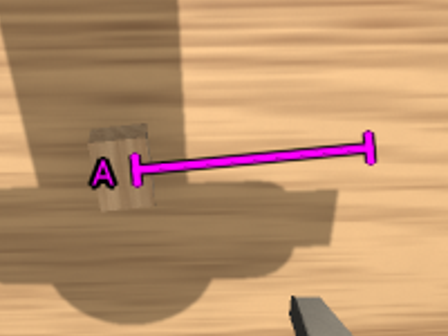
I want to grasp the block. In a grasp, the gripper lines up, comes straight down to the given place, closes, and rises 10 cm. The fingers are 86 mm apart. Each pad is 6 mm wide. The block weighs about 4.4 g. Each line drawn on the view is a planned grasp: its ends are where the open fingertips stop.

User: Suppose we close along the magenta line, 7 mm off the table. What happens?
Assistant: A finger hits the block on the way in.
